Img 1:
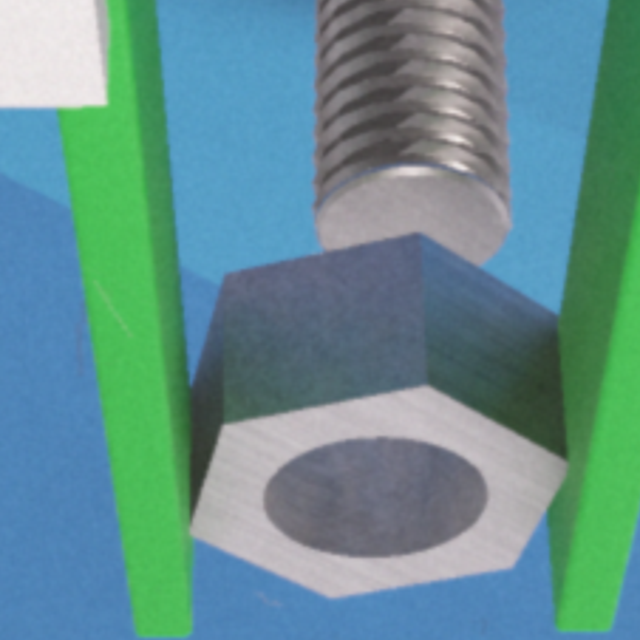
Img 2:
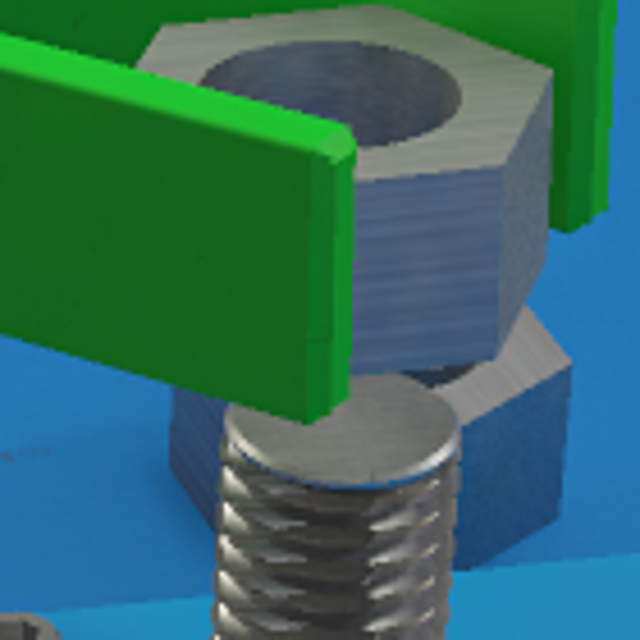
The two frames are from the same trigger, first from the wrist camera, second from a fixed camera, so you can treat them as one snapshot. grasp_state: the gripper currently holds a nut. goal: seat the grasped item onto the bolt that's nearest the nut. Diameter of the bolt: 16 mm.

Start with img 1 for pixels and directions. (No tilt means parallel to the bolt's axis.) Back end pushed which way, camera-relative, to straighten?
Away from the camera.
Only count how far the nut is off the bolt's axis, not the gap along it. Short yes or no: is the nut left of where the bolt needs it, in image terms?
Yes
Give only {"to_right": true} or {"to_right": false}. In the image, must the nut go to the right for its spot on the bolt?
{"to_right": true}
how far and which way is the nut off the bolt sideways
3.3 mm left
